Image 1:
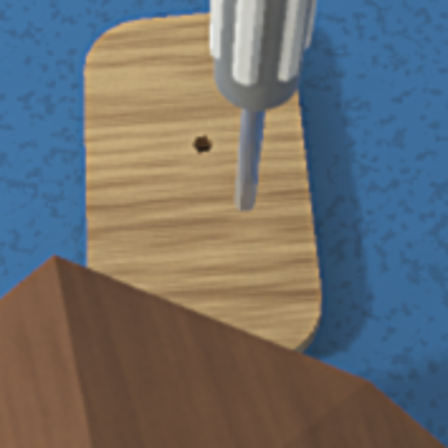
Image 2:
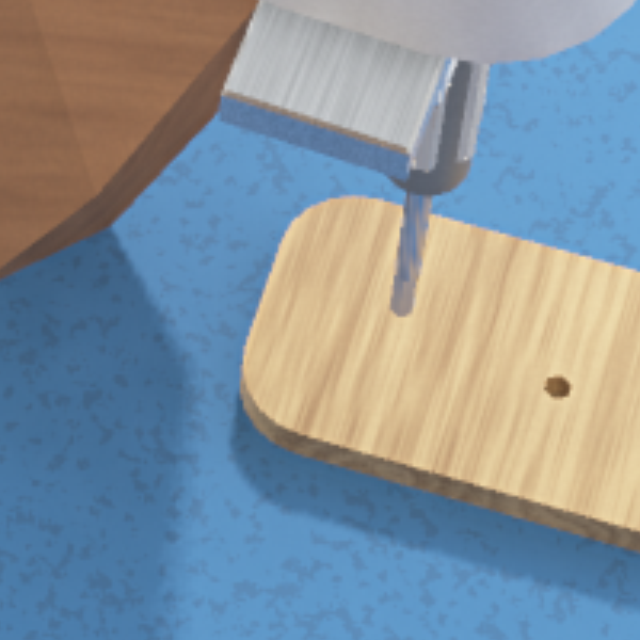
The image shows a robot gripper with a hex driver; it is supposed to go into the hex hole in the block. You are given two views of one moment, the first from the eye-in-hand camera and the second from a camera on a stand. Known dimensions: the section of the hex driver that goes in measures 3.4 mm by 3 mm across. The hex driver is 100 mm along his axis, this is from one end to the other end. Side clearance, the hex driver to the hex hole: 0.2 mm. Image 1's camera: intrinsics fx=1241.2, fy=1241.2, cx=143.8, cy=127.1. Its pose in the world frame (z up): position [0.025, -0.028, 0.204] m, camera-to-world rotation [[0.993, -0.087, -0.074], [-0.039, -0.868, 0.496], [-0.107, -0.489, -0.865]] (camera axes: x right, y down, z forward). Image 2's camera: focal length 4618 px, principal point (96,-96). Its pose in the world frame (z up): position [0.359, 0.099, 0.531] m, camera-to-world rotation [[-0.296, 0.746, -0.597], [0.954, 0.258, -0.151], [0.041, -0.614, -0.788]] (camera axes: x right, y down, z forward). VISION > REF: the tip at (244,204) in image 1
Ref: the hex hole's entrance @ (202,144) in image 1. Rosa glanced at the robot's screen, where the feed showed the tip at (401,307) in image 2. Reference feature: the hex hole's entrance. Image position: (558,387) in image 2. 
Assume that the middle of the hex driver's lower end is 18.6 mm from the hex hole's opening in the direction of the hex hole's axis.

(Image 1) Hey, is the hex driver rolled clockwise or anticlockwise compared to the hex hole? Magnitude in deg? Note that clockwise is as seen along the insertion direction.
Hard to tell from this view: somewhere between 13 degrees clockwise and 19 degrees anticlockwise. A closer look or another angle would help.

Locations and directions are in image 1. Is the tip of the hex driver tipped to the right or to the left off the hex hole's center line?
Left

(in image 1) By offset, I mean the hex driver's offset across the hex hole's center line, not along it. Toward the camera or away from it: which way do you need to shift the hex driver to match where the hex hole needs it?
Away

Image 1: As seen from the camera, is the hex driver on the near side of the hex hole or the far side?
near

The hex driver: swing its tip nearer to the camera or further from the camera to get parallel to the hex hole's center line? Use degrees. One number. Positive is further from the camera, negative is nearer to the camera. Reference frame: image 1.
0
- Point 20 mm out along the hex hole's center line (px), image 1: (195,87)
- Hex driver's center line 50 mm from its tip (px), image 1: (261,27)
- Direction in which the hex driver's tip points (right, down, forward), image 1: [0.03, 0.50, 0.87]
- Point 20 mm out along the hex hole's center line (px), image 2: (576,306)
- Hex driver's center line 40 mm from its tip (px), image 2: (426,152)
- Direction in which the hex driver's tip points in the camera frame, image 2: [-0.02, 0.55, 0.83]
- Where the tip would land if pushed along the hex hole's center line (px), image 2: (388,382)
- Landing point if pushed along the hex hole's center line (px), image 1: (248,250)

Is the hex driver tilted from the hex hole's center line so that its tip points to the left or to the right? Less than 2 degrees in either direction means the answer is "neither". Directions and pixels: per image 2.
neither
